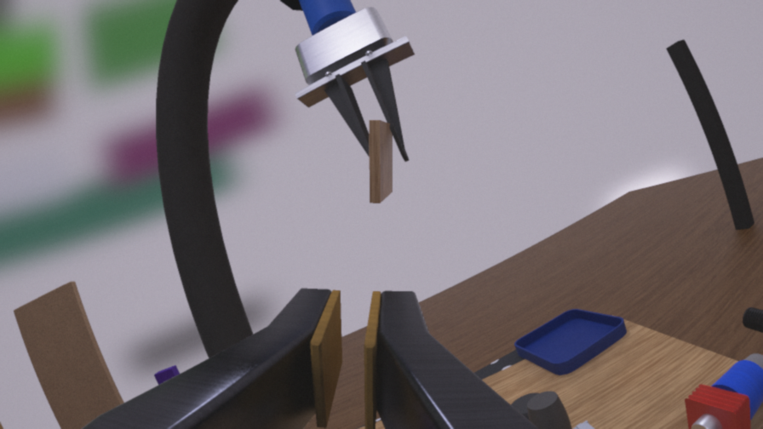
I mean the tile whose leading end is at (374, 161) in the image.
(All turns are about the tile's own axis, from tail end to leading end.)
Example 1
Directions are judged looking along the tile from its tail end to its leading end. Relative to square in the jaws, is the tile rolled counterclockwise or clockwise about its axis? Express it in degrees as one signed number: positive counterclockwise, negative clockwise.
25
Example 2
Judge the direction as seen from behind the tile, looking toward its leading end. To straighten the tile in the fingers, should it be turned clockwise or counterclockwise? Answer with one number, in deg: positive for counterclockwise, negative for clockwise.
-25
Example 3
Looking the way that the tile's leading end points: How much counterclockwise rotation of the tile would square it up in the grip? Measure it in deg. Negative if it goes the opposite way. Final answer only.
-25
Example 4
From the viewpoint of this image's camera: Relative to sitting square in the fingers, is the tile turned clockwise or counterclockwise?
clockwise
